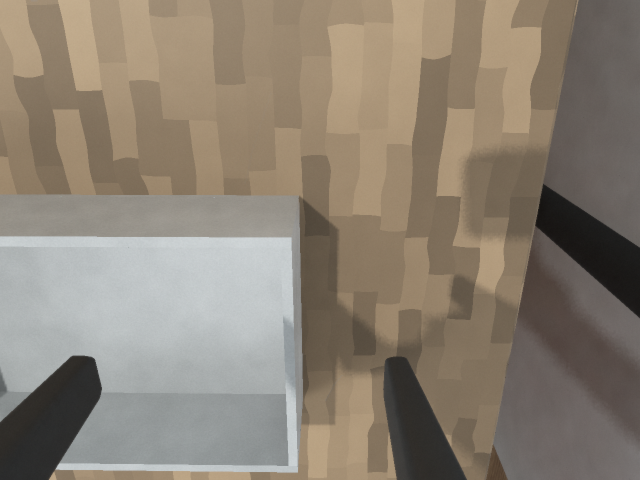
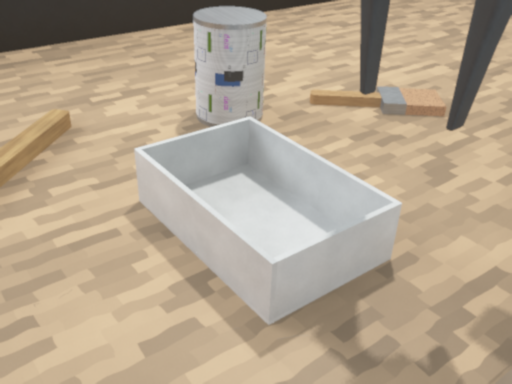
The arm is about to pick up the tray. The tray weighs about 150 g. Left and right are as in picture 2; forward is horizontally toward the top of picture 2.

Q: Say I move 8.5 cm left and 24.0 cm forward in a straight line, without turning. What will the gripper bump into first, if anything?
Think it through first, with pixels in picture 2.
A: Path of the gripper's tip: (408, 109) to (266, 11)
Height above the table: 11.6 cm to 11.6 cm
Nothing is in the way.
Answer: Nothing
